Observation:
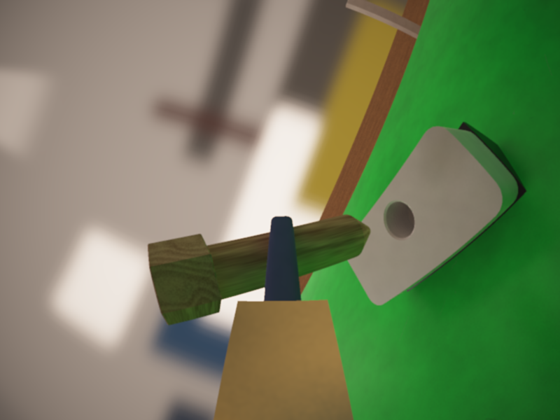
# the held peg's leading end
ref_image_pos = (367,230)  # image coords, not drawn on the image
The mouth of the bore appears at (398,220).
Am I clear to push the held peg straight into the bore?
Yes. It's lined up and straight, so slide it straight in.
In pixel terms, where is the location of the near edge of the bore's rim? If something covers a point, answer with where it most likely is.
(412,215)
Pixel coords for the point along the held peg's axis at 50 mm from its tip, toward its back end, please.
(291,252)
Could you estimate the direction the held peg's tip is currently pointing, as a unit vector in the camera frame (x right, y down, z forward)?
[0.89, -0.17, 0.43]
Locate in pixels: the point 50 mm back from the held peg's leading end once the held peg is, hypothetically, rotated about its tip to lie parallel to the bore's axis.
(291,252)
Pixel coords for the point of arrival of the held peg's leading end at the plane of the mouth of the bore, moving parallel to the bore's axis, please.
(398,220)
